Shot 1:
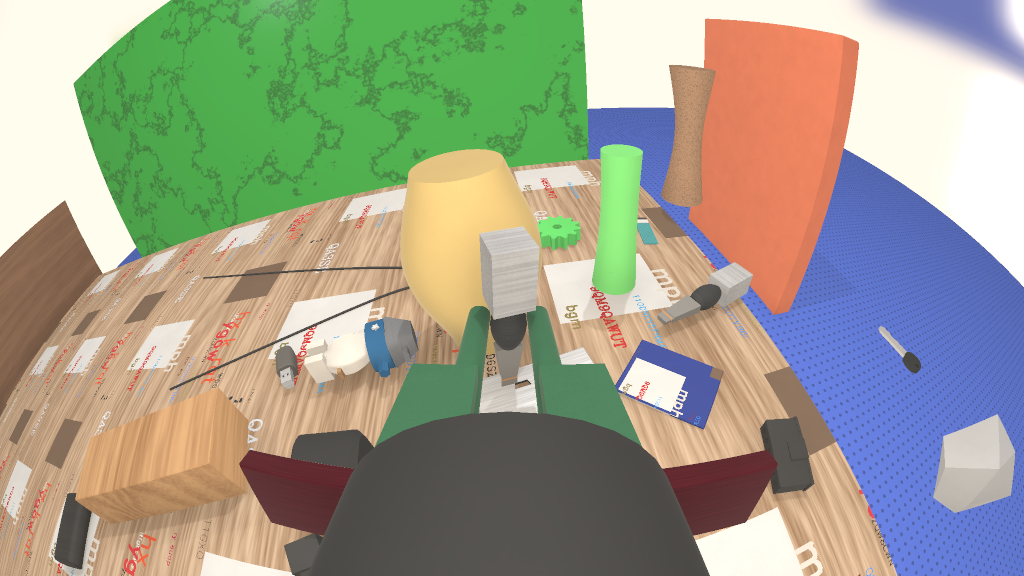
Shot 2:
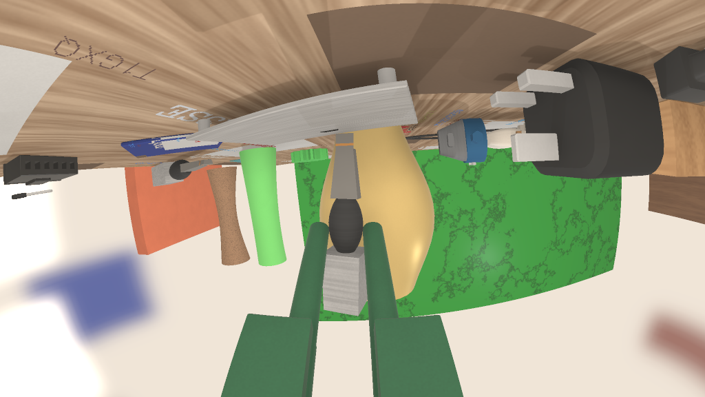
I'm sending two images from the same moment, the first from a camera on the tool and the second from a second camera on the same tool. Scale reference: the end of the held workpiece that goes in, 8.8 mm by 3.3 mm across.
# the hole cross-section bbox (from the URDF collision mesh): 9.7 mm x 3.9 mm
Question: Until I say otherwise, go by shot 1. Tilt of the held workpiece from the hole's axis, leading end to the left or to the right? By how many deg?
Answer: left, 6 degrees

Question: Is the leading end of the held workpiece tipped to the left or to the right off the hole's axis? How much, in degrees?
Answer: left, 6 degrees

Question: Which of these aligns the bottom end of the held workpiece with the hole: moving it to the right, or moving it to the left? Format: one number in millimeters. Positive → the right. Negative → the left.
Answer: 7.2

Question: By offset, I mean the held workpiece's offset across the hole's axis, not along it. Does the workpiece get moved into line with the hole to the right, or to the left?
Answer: right

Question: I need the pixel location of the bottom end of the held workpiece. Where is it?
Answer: [508, 382]

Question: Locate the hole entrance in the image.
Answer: [522, 383]

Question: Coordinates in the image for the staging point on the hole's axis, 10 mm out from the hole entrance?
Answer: [520, 372]

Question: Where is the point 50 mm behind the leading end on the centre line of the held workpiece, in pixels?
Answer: [508, 313]

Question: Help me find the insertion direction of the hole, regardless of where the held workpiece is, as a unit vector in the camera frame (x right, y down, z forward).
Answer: [0.10, 0.77, 0.63]

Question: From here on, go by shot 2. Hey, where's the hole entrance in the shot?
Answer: [330, 130]

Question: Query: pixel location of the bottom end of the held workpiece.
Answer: [345, 133]

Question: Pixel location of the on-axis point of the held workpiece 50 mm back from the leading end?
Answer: [345, 238]

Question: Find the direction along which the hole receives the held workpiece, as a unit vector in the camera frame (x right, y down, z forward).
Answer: [-0.10, -0.99, -0.12]

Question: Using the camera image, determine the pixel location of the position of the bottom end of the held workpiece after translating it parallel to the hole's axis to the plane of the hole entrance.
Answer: [345, 129]

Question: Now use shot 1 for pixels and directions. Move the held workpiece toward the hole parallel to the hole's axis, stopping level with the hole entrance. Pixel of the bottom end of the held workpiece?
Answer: [508, 385]

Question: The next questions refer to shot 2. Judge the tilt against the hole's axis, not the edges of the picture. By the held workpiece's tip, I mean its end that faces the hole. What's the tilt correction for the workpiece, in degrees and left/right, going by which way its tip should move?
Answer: 6° left

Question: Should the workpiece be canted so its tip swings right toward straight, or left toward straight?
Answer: Left
